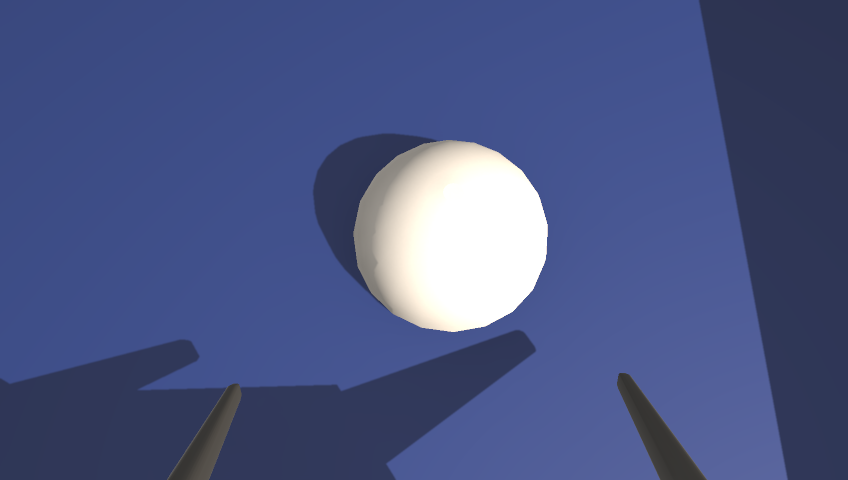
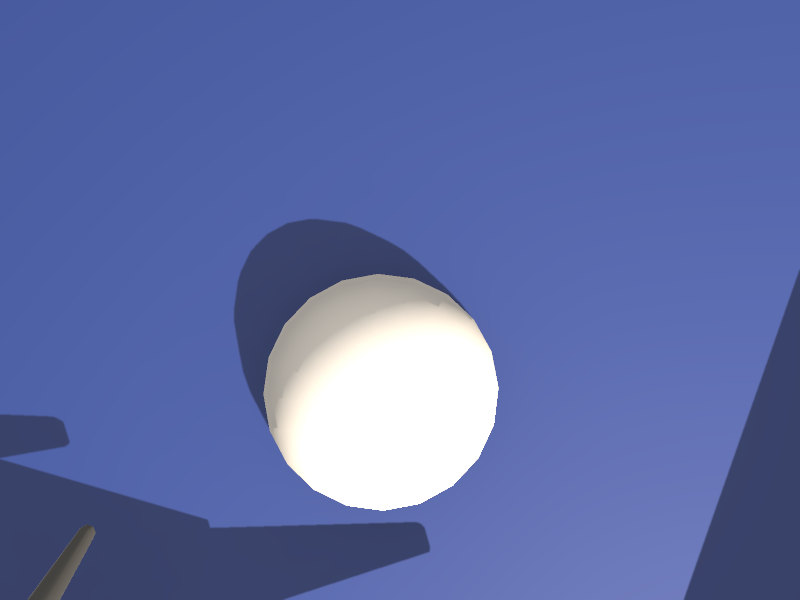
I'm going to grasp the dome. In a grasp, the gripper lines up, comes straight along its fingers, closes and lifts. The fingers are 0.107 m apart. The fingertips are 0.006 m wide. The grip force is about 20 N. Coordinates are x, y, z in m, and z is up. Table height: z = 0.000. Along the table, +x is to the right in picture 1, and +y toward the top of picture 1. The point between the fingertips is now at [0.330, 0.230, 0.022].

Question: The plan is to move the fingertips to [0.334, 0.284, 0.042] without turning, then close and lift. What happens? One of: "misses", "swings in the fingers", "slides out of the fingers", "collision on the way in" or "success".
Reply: misses
